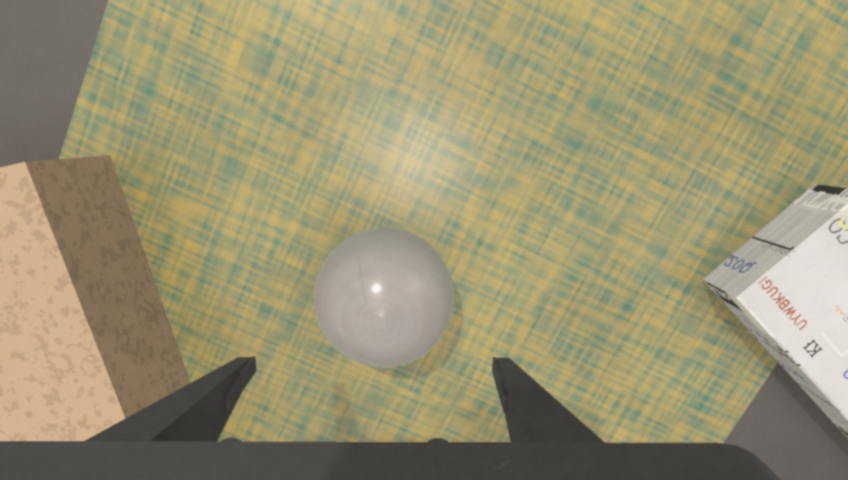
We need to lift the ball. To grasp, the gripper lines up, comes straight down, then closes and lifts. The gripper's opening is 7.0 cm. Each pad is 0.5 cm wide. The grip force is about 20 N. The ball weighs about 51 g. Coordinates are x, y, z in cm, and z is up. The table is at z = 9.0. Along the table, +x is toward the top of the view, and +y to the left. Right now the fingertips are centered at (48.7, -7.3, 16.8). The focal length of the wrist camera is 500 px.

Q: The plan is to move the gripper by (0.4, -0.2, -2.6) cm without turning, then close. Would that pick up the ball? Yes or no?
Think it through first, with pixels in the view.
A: Open fingertips: (287, 318) and (489, 319)
Their height above the table: 5.1 cm
Way in: clear.
The fingers overlap it by 0.3 cm from their tips.
They meet a corner or a slope.
That's too steep for friction to hold.
Answer: No

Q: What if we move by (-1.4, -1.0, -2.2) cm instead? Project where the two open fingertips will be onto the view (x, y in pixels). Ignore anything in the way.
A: (309, 372) and (512, 373)

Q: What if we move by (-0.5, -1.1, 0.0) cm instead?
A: (294, 380) and (528, 380)

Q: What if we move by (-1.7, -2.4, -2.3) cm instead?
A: (349, 379) and (549, 379)

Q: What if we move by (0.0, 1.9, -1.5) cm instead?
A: (212, 342) and (427, 343)
